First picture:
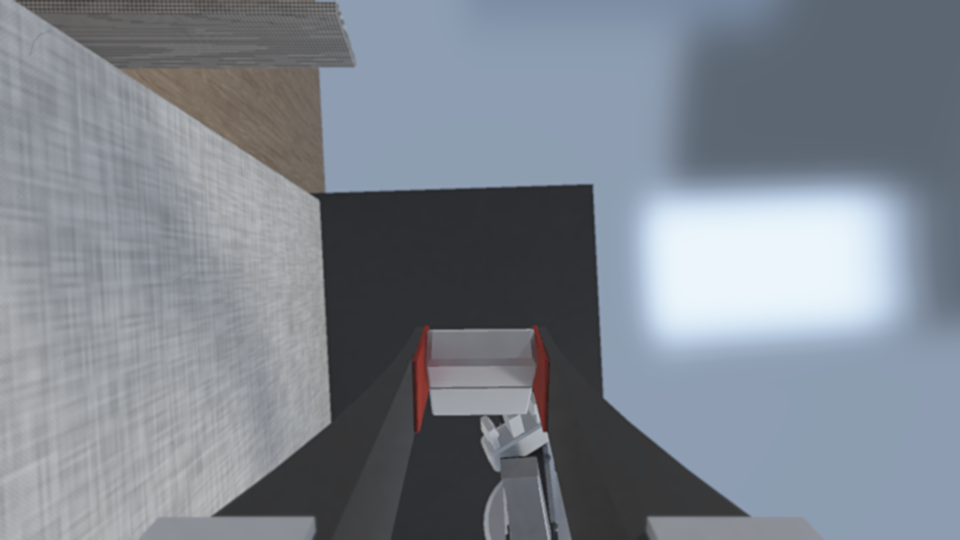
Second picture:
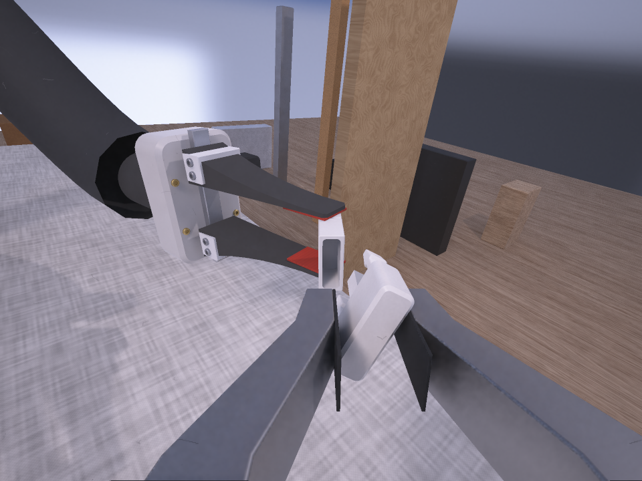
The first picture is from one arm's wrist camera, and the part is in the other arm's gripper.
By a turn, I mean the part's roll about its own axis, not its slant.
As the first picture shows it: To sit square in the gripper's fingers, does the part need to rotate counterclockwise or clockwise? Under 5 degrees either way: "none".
clockwise

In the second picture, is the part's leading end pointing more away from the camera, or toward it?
away

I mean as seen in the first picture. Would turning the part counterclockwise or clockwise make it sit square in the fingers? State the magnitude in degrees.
clockwise, 28 degrees

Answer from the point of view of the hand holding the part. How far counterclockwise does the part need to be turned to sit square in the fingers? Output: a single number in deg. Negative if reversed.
28
